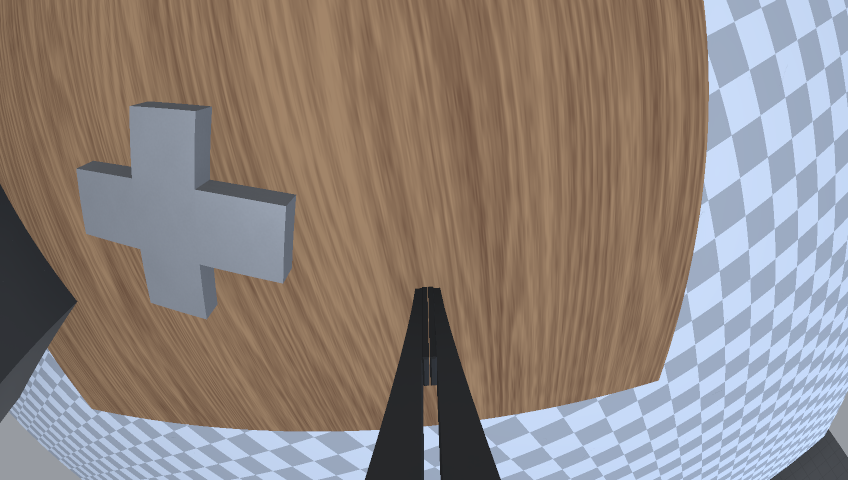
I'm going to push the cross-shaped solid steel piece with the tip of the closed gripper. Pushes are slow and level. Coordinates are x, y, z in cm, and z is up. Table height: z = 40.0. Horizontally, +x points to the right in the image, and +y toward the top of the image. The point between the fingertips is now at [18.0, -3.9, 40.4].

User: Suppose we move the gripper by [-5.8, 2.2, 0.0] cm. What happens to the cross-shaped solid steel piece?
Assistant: It slides along with almost no turn.

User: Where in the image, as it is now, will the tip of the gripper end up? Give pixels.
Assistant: [256, 243]

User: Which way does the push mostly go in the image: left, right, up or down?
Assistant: left

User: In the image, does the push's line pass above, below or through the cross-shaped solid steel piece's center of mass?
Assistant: Through it

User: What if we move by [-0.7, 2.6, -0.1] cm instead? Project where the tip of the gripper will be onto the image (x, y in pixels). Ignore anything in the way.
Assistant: [407, 229]

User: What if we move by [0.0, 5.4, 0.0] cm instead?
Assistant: [428, 142]
